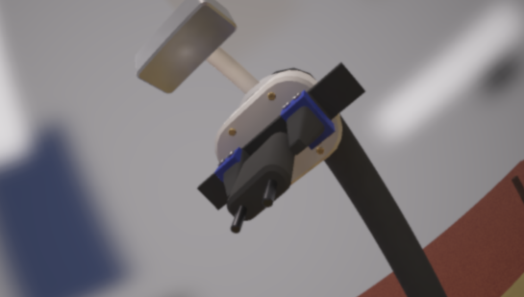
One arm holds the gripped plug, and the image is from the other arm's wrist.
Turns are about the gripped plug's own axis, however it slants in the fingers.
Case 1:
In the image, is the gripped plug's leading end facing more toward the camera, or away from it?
Toward
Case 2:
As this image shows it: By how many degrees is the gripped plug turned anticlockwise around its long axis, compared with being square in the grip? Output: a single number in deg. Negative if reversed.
4.1
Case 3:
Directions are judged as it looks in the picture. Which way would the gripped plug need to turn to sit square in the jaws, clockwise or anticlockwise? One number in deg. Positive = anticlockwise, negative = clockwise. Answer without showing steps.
-4.1
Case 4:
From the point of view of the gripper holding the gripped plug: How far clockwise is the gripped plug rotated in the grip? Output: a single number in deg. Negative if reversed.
4.1
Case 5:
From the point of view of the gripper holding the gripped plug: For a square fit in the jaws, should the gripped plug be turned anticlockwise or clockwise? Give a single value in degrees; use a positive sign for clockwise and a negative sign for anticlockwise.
-4.1
